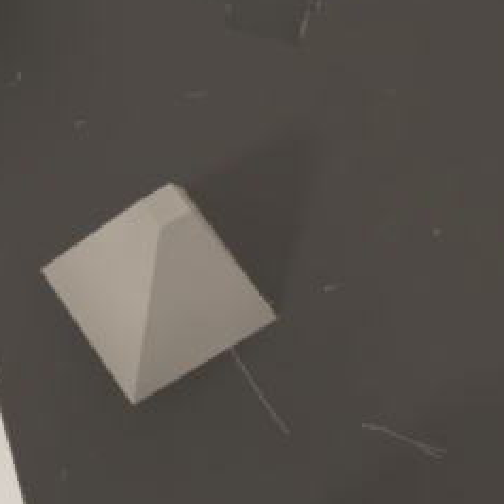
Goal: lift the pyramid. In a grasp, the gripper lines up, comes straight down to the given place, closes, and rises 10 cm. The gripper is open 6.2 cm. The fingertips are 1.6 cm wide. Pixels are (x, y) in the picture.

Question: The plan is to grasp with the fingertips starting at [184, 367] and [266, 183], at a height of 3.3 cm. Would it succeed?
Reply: No
